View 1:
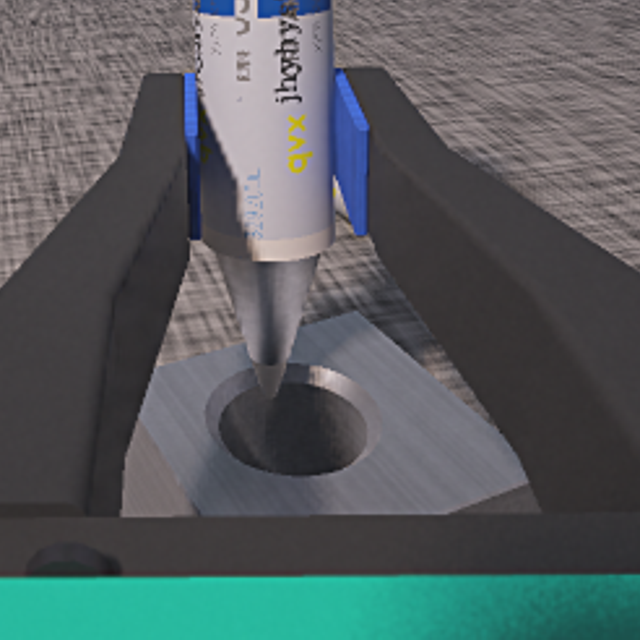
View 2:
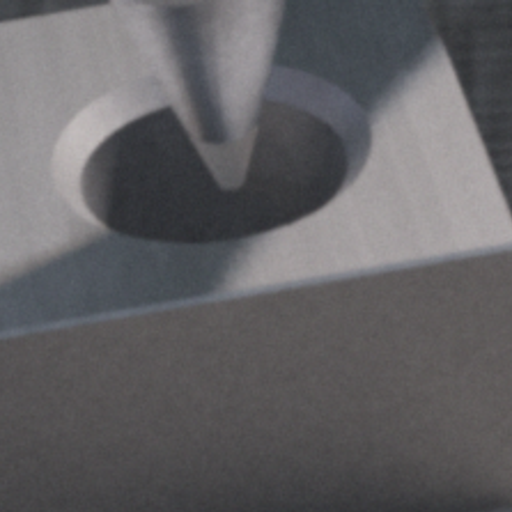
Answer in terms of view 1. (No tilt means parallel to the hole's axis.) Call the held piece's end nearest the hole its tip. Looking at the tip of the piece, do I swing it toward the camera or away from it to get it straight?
Away
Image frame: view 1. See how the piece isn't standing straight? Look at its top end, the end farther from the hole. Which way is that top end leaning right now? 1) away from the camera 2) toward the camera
1
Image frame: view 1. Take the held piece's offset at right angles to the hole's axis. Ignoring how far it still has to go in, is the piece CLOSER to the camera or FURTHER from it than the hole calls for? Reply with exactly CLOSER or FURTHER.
FURTHER
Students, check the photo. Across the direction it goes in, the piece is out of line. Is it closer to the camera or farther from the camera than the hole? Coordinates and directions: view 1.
Farther
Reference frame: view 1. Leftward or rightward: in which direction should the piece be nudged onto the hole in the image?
Rightward
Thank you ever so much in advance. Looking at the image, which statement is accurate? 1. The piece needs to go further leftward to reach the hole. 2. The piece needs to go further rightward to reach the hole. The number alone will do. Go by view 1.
2
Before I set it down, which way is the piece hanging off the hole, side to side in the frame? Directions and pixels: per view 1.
Left
